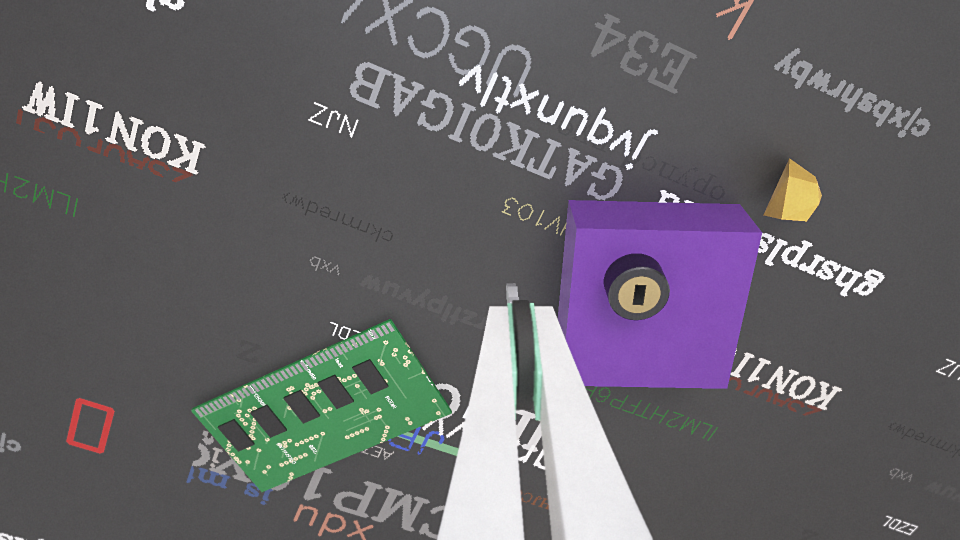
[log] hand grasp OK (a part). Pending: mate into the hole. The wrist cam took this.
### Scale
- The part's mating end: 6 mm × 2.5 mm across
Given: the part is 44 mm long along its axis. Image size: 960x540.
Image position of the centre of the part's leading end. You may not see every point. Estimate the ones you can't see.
(510, 286)
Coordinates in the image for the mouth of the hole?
(639, 294)
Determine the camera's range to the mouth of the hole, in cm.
22.3 cm
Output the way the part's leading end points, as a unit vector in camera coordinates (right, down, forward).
[-0.05, -0.49, 0.87]
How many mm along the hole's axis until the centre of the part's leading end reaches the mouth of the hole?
10.3 mm
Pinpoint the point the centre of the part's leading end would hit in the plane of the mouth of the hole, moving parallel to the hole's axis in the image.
(509, 268)
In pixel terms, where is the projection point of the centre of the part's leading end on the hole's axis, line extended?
(646, 313)
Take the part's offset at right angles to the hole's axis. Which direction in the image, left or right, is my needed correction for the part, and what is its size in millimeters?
Right, 33.7 mm
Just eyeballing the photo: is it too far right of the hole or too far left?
It's too far left.
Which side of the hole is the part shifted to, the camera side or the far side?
The camera side, 18.5 mm.
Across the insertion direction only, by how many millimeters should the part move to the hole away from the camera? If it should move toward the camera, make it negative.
+18.5 mm
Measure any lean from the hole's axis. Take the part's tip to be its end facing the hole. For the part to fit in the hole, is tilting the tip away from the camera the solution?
Yes
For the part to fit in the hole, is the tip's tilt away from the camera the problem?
No
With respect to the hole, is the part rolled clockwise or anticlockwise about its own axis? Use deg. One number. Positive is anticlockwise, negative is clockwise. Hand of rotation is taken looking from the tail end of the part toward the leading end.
2
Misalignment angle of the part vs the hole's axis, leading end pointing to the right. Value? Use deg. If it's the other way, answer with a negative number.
-2
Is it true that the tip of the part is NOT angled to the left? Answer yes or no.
no
